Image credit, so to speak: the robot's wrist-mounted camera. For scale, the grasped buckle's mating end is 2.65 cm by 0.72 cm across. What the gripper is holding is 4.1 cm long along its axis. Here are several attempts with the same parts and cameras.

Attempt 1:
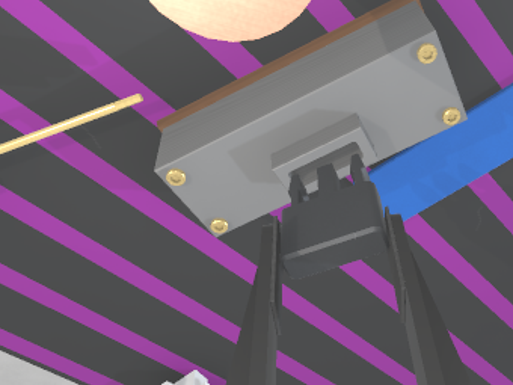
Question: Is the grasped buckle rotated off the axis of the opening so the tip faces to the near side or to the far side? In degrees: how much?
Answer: far side, 2 degrees
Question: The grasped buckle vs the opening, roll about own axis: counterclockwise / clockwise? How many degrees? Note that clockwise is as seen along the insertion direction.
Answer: clockwise, 6 degrees
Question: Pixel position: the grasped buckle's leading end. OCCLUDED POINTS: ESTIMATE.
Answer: (328, 173)
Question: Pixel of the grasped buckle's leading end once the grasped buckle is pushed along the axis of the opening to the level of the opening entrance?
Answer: (323, 151)
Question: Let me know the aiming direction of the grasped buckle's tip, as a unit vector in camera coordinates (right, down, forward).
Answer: [-0.11, -0.64, 0.76]

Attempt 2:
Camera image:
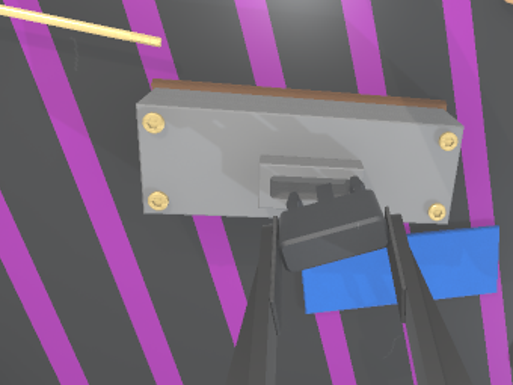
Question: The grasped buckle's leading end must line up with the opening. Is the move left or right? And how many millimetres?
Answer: left, 4.6 mm
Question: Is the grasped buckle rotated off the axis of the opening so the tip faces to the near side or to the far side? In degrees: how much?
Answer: 0 degrees
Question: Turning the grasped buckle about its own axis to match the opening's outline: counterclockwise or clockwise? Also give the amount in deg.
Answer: clockwise, 19 degrees
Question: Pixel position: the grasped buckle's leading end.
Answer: (325, 193)
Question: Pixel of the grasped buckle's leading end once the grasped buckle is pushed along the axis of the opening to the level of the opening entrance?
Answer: (325, 193)
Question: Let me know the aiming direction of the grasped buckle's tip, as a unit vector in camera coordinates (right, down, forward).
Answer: [-0.14, -0.41, 0.90]

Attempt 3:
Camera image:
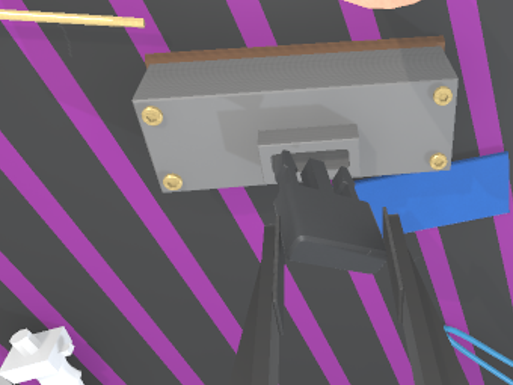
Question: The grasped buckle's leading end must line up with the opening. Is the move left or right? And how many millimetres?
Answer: left, 0.3 mm
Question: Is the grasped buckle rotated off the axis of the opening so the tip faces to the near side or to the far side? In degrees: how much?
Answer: near side, 6 degrees
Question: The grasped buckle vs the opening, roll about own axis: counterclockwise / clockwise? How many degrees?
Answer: clockwise, 31 degrees
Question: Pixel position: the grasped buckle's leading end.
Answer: (311, 167)
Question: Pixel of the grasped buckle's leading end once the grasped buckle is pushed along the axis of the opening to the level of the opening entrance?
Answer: (310, 147)
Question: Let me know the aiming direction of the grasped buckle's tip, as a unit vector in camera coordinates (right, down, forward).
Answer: [-0.27, -0.70, 0.67]

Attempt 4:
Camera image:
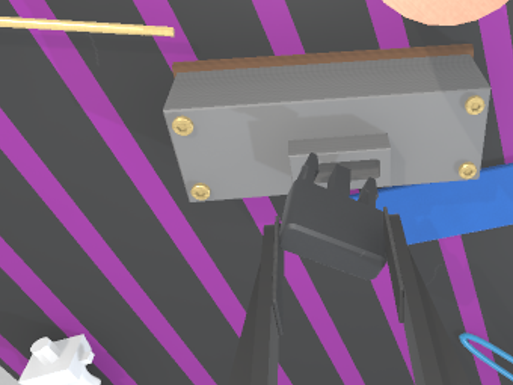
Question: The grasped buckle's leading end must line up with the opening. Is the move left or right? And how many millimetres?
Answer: right, 0.7 mm
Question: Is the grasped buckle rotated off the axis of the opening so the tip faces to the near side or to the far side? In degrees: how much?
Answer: far side, 2 degrees
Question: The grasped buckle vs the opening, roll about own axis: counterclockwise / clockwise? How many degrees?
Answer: clockwise, 28 degrees
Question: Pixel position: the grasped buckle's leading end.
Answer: (339, 174)
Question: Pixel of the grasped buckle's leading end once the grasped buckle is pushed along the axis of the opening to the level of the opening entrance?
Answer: (338, 162)
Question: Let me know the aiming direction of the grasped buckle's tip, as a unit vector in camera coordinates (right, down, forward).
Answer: [0.00, -0.63, 0.78]

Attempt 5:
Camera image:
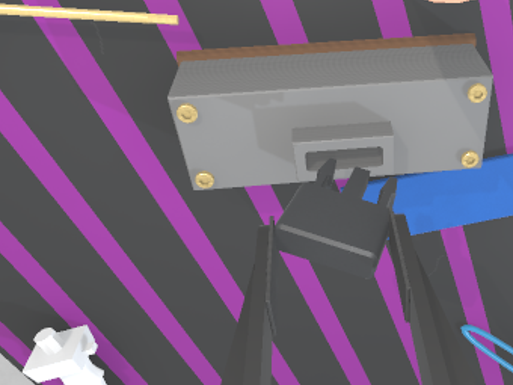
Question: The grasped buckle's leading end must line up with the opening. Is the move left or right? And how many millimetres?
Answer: left, 4.8 mm
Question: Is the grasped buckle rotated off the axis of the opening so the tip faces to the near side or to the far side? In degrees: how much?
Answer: far side, 4 degrees
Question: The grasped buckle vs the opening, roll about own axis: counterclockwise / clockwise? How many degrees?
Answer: clockwise, 12 degrees
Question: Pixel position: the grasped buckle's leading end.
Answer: (361, 176)
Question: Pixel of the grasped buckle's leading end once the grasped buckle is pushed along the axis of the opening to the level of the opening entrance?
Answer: (358, 156)
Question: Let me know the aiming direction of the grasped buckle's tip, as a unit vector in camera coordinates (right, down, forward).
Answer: [0.25, -0.59, 0.77]

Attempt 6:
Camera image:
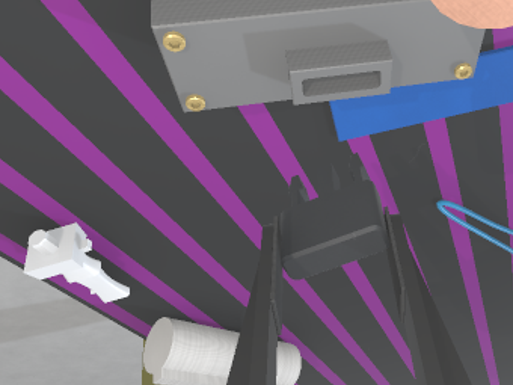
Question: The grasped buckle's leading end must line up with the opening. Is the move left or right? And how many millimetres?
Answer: right, 10.9 mm
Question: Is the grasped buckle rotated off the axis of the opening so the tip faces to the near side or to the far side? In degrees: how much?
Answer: far side, 20 degrees
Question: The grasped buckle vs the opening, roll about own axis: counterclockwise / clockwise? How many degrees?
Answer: counterclockwise, 19 degrees
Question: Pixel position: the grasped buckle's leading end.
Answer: (328, 173)
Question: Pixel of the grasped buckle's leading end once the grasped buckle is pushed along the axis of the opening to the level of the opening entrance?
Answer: (315, 108)
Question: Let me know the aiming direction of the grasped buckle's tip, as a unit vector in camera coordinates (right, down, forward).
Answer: [-0.11, -0.64, 0.76]

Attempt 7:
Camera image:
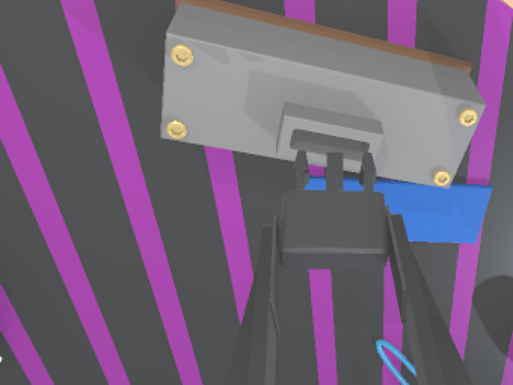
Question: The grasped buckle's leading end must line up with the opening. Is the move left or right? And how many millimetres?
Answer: left, 1.0 mm
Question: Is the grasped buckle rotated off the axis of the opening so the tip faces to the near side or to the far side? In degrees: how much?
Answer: near side, 11 degrees
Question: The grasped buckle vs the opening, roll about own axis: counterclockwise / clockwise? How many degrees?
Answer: counterclockwise, 13 degrees
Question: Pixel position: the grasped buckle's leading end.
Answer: (334, 159)
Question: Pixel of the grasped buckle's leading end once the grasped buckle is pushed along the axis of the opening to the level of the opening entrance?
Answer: (332, 138)
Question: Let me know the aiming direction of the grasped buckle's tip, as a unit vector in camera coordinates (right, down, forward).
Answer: [-0.04, -0.78, 0.63]
